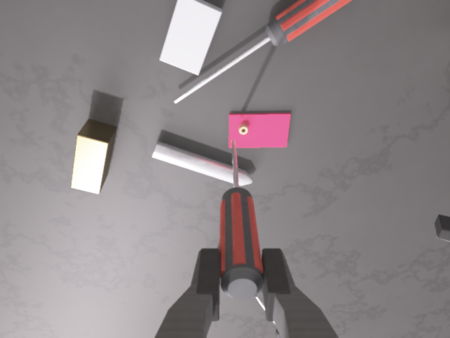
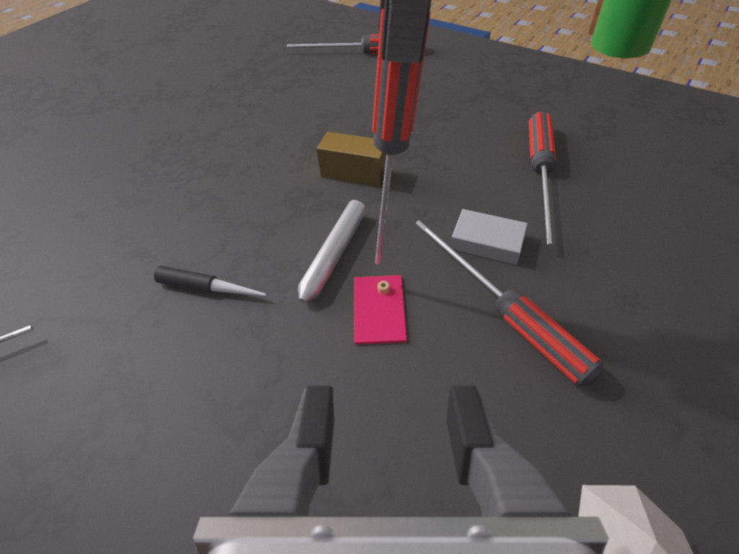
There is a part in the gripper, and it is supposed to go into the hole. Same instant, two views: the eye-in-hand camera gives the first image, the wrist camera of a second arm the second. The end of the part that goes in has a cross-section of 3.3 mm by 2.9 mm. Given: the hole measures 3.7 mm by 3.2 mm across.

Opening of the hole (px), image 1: [243, 130]
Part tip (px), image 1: [233, 141]
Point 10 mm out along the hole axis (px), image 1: [244, 136]
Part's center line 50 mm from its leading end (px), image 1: [235, 170]
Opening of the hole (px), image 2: [383, 285]
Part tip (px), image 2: [377, 262]
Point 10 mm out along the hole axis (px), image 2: [383, 275]
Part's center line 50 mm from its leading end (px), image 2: [384, 201]
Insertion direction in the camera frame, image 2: [0.05, 0.63, 0.78]
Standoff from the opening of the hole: 12 mm
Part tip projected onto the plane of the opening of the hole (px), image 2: [378, 274]
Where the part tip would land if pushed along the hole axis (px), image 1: [232, 134]
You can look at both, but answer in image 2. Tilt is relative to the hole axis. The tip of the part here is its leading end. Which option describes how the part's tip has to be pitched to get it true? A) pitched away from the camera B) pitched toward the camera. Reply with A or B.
A
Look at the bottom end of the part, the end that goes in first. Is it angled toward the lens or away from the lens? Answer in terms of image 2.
toward
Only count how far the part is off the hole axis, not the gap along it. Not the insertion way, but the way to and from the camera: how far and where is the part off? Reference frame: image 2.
9 mm too far from the camera
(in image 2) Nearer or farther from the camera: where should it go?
nearer
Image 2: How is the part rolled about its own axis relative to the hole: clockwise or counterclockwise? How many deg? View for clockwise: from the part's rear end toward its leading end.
Can't tell exactly from this view: somewhere between 28° clockwise and 29° counterclockwise. I'd look again from closer, or from another side.
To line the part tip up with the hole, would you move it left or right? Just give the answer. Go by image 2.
Right
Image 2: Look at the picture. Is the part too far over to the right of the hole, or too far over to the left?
left
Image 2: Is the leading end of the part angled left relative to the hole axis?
Yes
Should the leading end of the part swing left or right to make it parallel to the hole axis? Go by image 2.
Right
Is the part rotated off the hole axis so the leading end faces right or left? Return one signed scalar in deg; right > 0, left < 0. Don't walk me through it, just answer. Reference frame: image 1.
1
